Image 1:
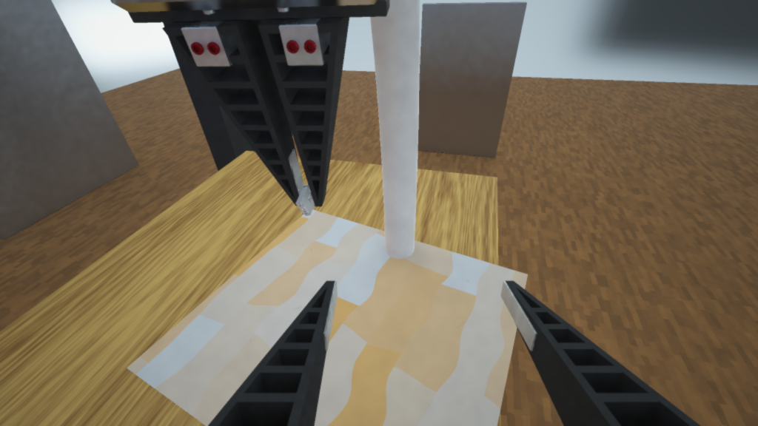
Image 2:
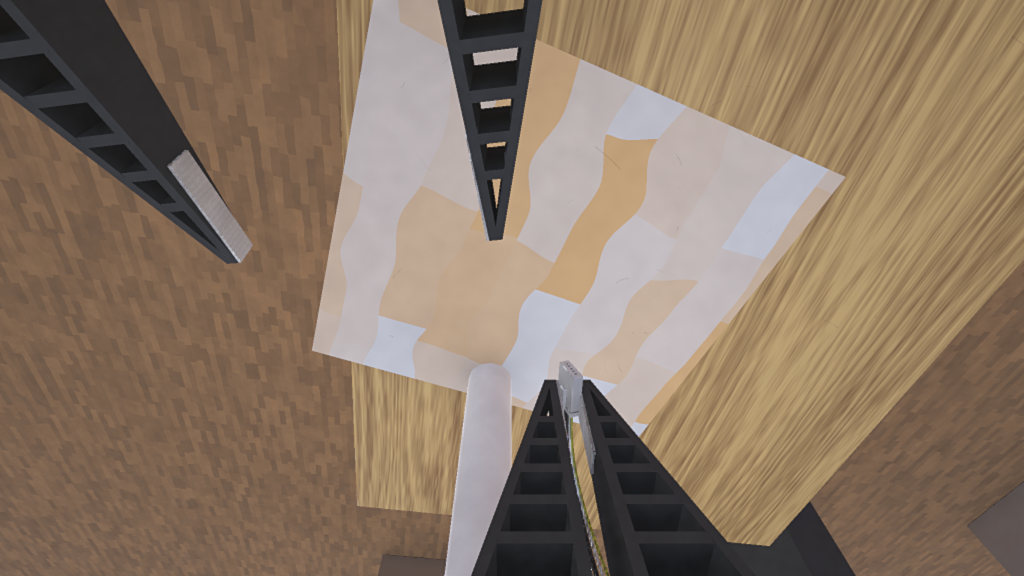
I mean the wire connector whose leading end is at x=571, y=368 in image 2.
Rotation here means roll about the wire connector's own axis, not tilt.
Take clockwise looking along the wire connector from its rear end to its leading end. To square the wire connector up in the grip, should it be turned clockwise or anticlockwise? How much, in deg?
Anticlockwise, 20 degrees
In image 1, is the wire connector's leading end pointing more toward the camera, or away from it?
Toward
